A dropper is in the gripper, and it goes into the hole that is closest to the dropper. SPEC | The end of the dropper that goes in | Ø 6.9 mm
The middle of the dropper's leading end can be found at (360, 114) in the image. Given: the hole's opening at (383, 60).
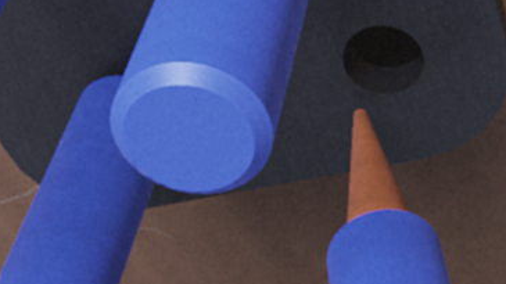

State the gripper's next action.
Swing the dropper's back end 9 degrees left and 7 degrees farther from the camera, pivoting on its tip. Move the dropper 1.5 mm right and 6.1 mm closer to the camera. Then slide it straight in.
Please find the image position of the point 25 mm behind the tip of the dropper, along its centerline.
(384, 252)
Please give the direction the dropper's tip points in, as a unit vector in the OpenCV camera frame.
[-0.13, -0.49, 0.86]
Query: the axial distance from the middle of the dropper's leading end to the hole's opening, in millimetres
1.8 mm
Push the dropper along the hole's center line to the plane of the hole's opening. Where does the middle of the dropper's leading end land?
(362, 105)
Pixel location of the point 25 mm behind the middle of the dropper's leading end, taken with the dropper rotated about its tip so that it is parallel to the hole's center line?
(334, 275)
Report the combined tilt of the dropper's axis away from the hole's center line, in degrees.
12 degrees
